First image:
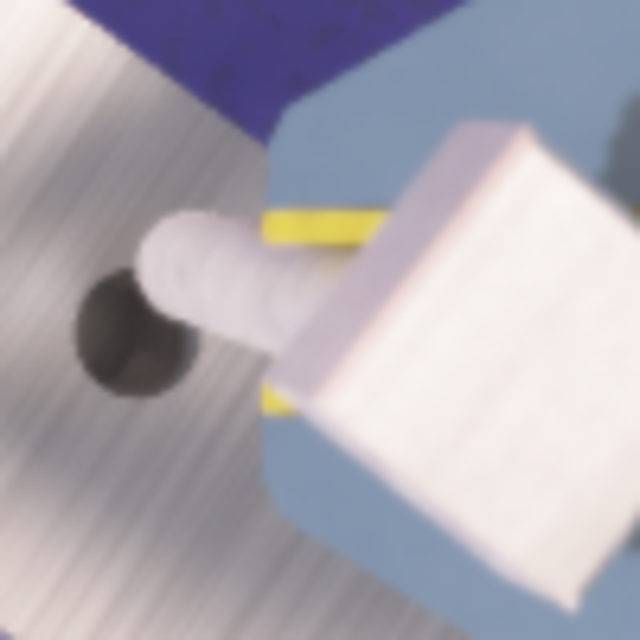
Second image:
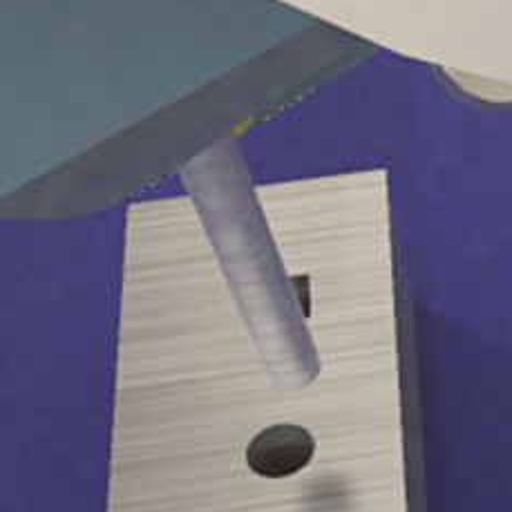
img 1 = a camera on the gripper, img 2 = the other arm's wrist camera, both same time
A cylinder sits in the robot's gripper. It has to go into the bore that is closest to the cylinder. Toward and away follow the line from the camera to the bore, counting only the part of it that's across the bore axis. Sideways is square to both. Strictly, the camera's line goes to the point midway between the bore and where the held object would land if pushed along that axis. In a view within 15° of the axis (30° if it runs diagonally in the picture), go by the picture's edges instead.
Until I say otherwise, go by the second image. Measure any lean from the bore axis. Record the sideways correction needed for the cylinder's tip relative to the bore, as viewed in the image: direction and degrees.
Left, 4.2°
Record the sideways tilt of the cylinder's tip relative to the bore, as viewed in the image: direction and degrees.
Right, 4.2°
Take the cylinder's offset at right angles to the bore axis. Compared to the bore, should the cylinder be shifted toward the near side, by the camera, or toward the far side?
Toward the near side, 0.9 mm.
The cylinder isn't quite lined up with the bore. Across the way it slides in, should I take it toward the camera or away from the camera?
toward
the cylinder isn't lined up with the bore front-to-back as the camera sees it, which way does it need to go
forward, toward the camera
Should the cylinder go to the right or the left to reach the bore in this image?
The left
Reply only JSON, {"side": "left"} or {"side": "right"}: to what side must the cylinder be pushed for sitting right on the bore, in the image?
{"side": "left"}
